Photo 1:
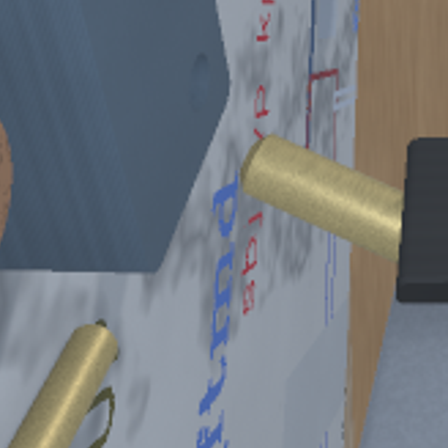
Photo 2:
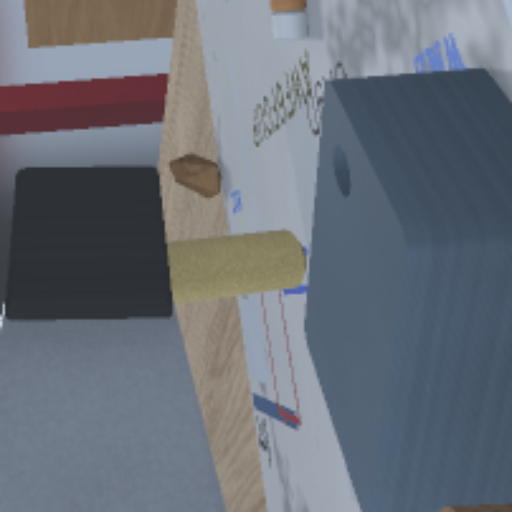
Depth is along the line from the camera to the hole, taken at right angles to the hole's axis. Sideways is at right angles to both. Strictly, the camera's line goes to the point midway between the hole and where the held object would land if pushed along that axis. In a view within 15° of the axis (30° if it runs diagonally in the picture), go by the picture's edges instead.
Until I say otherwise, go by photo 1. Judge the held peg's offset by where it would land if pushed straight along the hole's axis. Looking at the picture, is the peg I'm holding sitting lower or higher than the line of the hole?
lower
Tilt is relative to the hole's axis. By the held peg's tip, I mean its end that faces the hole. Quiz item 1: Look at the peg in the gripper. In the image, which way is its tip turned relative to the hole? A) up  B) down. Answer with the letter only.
A
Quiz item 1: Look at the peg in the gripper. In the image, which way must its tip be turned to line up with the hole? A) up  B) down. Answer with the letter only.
B
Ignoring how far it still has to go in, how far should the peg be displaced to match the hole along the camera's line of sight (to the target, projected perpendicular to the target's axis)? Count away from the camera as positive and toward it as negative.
+12.6 mm
